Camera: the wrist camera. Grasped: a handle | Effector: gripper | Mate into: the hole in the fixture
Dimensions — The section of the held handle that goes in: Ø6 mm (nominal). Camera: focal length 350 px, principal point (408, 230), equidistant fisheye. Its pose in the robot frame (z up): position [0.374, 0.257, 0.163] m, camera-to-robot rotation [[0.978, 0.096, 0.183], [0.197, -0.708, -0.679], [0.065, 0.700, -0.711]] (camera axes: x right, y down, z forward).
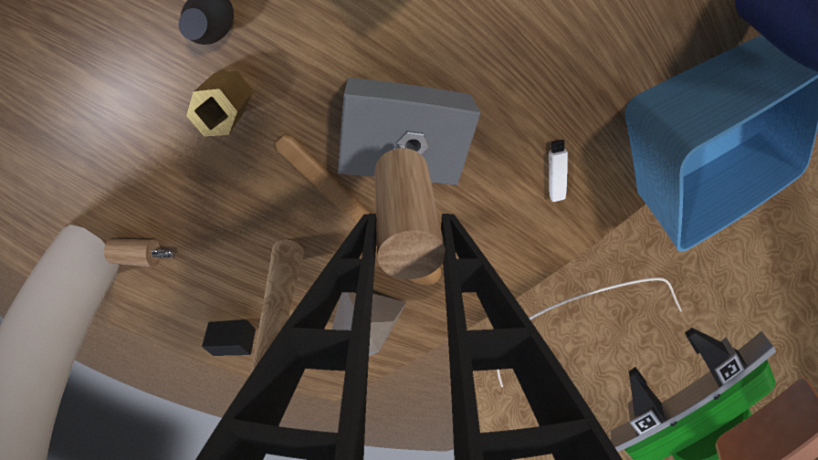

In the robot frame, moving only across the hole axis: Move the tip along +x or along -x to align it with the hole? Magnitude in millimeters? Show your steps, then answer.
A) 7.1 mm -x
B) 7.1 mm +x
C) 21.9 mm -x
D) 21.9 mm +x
Move right ≈ 6.5 mm, along [0.96, 0.29, 0.00]
Move farther from the camera ≈ 2.9 mm, along [0.29, -0.96, 0.00]
x: 6.5 × 0.96 + 2.9 × 0.29 = 7.1 mm
Answer: B
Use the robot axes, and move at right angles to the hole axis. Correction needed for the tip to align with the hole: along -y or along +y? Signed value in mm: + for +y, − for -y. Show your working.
Move right ≈ 6.5 mm, along [0.96, 0.29, 0.00]
Move farther from the camera ≈ 2.9 mm, along [0.29, -0.96, 0.00]
y: 6.5 × 0.29 + 2.9 × -0.96 = -0.9 mm
Answer: -0.9
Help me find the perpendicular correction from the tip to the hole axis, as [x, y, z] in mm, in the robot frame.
[7.1, -0.9, 0.0]
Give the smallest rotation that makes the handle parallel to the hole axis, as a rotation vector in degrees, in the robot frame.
[4, 0, 0]
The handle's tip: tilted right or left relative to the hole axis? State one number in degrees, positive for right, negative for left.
-1
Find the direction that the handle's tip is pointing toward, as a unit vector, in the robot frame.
[0.00, -0.07, -1.00]
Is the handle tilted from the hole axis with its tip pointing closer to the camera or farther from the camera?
farther
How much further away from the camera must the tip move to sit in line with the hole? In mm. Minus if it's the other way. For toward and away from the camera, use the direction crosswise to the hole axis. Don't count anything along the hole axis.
2.9
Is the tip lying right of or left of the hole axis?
left
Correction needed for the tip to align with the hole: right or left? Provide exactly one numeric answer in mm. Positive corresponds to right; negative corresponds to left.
6.5
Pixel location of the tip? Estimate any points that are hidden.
(398, 148)
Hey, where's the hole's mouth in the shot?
(413, 145)
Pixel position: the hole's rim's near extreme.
(412, 139)
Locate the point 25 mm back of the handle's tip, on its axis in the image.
(402, 178)
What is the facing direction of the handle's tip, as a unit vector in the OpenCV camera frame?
[-0.08, -0.65, 0.76]
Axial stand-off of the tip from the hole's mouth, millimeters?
5.9 mm
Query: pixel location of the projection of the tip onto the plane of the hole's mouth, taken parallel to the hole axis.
(398, 142)
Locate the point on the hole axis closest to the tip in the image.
(414, 152)
